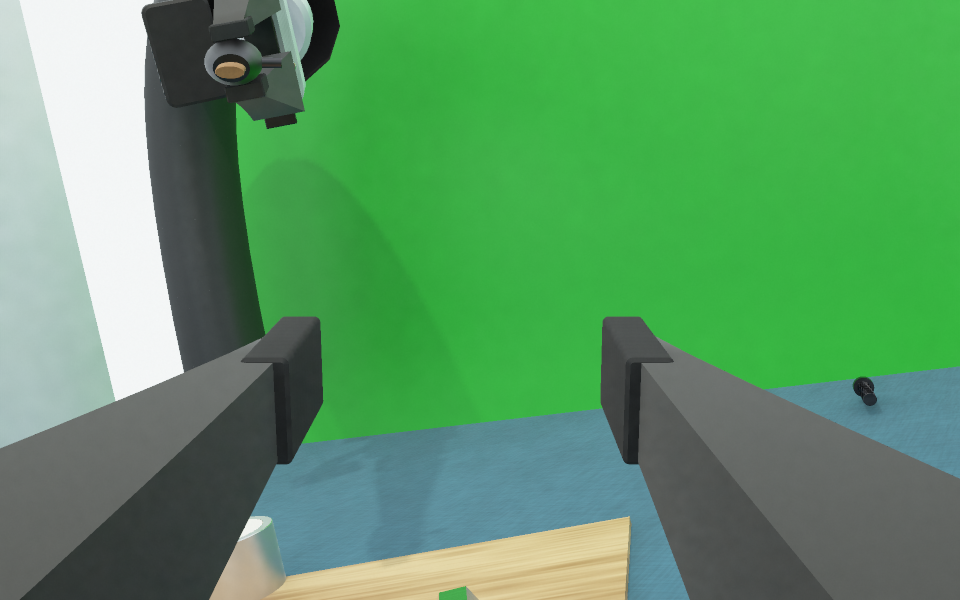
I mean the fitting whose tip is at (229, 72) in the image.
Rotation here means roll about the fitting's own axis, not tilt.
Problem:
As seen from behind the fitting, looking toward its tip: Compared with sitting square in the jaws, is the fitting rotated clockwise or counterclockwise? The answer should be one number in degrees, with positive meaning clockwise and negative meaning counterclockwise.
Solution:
-11

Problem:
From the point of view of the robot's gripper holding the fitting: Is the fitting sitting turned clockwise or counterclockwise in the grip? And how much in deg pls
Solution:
Counterclockwise, 11°
